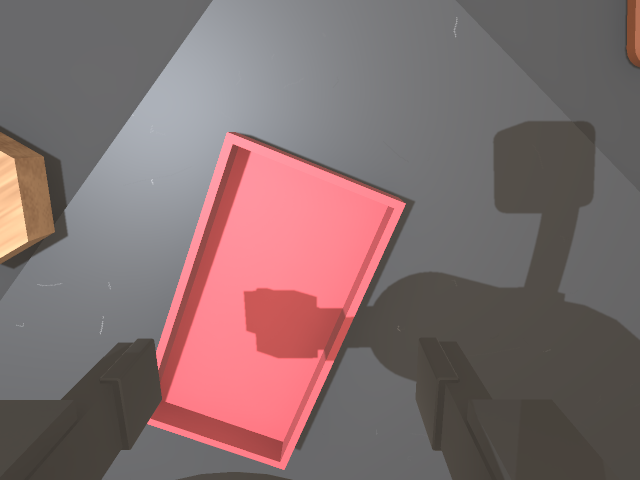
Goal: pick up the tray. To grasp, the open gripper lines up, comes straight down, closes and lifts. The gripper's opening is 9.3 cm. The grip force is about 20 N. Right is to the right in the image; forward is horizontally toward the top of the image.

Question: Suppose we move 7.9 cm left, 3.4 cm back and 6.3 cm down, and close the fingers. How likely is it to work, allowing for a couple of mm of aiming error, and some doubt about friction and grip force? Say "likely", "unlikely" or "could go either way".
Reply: likely
